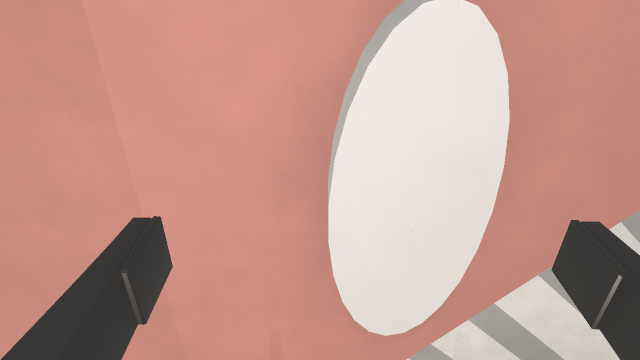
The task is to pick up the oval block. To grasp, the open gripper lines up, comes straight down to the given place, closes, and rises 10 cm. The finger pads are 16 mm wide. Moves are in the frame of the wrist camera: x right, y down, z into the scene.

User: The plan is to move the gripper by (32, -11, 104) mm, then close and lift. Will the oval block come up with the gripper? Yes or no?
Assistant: Yes

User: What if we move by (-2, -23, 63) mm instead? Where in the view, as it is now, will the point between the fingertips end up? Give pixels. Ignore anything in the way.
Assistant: (340, 161)

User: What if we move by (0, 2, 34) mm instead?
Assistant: (352, 234)
